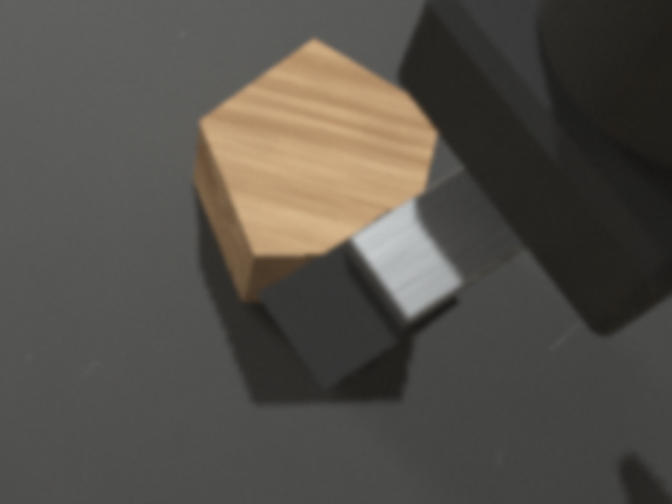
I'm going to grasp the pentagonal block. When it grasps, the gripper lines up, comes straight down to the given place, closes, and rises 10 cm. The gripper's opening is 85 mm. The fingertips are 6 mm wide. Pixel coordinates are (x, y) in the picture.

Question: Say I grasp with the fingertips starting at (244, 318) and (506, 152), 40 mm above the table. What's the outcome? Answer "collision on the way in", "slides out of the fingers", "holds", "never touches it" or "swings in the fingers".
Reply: slides out of the fingers
